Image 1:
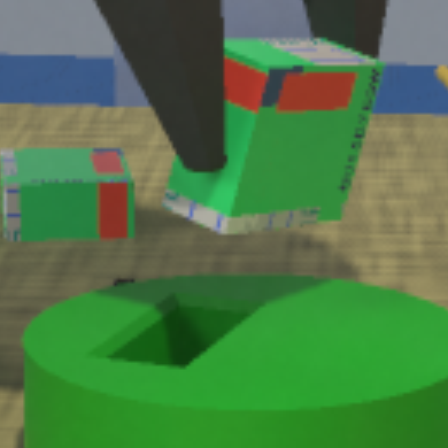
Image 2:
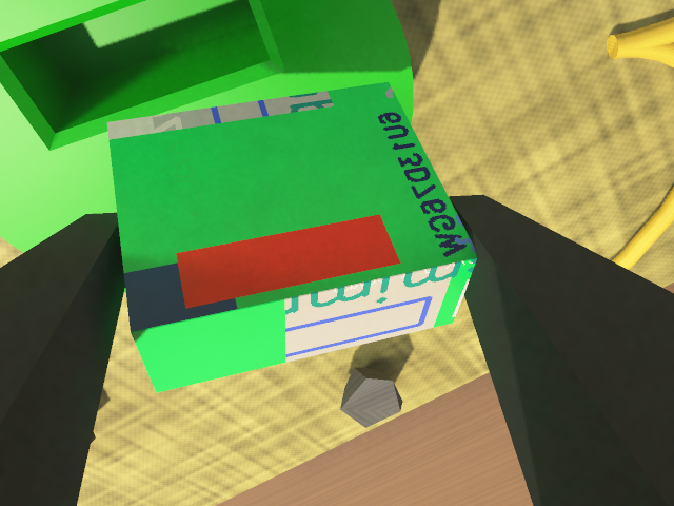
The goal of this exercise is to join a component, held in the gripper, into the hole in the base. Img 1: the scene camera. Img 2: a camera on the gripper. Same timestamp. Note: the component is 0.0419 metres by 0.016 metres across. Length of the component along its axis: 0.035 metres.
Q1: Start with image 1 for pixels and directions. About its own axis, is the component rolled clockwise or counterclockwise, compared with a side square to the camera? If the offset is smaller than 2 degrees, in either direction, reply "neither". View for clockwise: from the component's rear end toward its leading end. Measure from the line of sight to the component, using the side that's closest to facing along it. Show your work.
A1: Across its leading end, its midline runs from (223, 199) to (285, 227)
Square to the camera, that would run from (216, 203) to (292, 223)
So it's rolled about 32° clockwise
Final answer: clockwise
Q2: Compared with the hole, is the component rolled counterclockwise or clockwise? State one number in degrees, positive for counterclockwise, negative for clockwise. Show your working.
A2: Across its leading end, its midline runs from (223, 199) to (285, 227)
Matched to the hole, that would run from (218, 200) to (290, 226)
So it's rolled about 16° clockwise
Final answer: -16
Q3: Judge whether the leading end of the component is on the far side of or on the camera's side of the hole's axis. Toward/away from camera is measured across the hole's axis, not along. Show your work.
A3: Image 1: leading end at (254, 213), hole at (178, 328)
Image 2: leading end at (256, 140), hole at (139, 61)
Let g be the gap along the axis, d the offset away from image 1's camera, and s the offset to the right in image 1
s ≈ 15.0 mm
In image 1 it looks 23.4 mm out along the axis: 0.95 g + 0.3 d = 23.4
In image 2 it looks 7.4 mm out along the axis: 0.43 g - 0.75 d + 0.5 s = 7.4
Solving: g = 20.8 mm, d = 12.1 mm
Final answer: far side
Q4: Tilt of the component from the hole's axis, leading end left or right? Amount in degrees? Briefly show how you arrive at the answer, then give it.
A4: Leading end at (254, 213)
30 mm back along its center line: (292, 73)
If it were straight, that would be at (255, 68)
The difference has a component of 36.3 px right
At about 5.0 px/mm, that's 36.3 / 5.0 = 7.3 mm
Its rear end leans asin(7.3 / 30) = 14° that way, so its leading end points left
Final answer: 14 degrees left
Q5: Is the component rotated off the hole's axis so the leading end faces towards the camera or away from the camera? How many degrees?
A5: 1 degree away
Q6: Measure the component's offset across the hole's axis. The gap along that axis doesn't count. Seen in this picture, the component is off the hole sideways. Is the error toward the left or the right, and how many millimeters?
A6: Toward the right, 15.0 mm
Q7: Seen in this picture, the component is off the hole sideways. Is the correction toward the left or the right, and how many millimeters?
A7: Toward the left, 15.0 mm
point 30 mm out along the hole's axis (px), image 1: (179, 182)
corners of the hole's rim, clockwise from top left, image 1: (97, 354), (179, 295), (254, 304), (178, 363)
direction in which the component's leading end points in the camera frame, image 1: [-0.27, 0.93, 0.26]
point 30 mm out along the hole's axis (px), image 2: (122, 156)
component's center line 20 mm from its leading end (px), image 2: (286, 238)
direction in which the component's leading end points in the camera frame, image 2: [-0.28, -0.78, 0.56]
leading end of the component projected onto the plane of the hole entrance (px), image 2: (249, 80)
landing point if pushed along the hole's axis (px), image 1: (253, 311)
